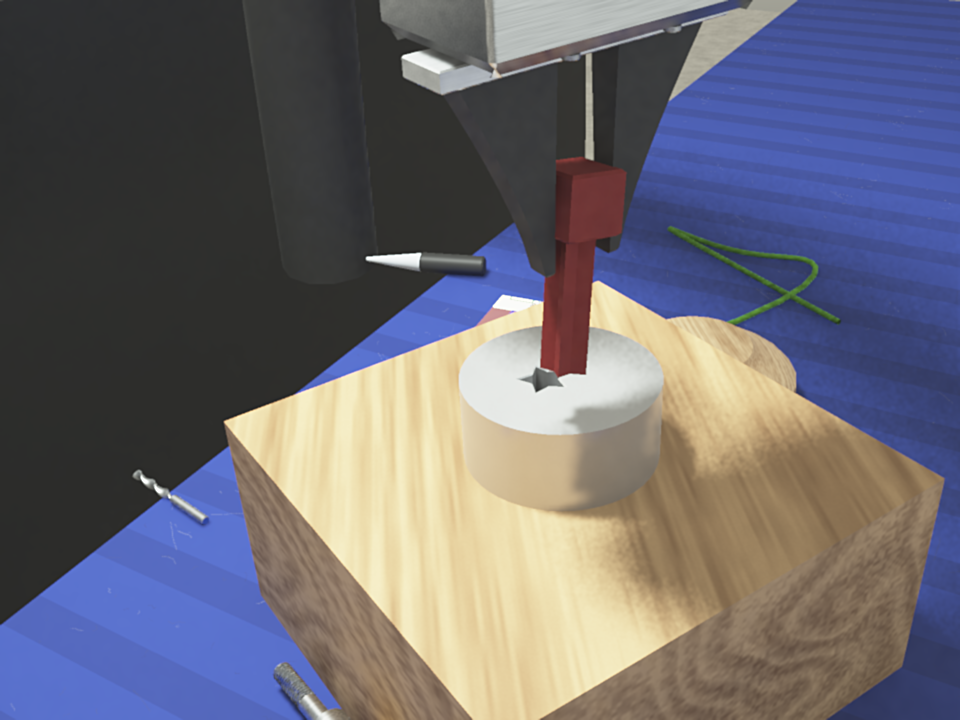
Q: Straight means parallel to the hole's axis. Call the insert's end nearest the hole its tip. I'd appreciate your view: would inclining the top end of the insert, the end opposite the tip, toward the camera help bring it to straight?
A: Yes

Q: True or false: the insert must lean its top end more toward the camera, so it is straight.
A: True

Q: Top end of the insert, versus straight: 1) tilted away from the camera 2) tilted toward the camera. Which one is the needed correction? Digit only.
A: 2

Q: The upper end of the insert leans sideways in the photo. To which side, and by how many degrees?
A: Right, 4°

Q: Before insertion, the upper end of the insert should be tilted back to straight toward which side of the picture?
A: Left

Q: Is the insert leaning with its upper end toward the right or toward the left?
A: Its upper end is leaning toward the right.

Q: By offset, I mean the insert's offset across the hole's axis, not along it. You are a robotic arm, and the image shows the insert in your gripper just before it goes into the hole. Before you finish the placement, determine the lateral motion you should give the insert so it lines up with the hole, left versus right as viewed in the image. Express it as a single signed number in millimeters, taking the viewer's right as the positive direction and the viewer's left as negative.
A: -6.9 mm

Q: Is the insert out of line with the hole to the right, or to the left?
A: right

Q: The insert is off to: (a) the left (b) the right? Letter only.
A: b

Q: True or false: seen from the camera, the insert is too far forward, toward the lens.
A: True

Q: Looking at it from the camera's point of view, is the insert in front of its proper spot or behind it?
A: front

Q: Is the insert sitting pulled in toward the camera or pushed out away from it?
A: Pulled in toward the camera, 23.3 mm.
